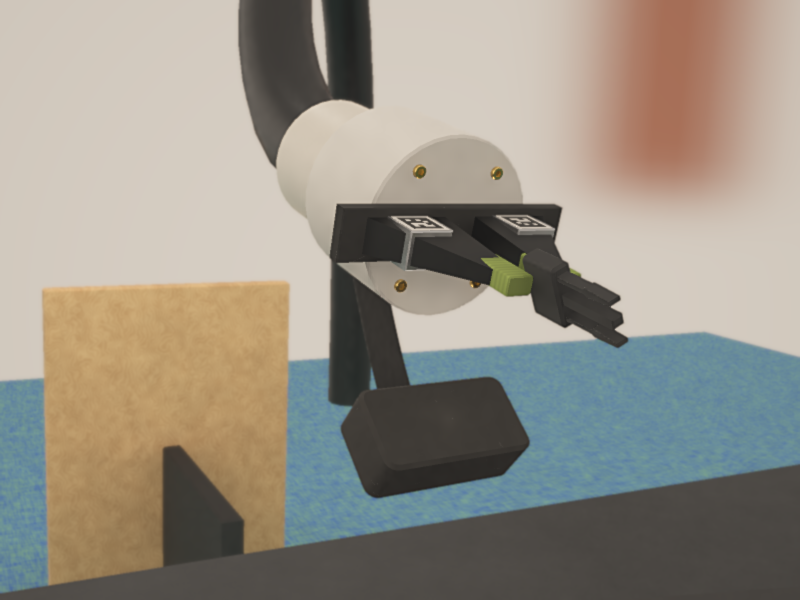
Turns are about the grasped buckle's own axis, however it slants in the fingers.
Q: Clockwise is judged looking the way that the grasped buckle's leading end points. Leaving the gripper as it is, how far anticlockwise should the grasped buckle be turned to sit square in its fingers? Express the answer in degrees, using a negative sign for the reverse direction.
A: +27
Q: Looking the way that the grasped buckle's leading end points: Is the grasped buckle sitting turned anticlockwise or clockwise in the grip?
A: clockwise
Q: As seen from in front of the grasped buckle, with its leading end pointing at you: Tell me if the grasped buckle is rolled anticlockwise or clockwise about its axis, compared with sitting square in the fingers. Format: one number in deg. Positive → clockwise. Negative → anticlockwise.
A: -27
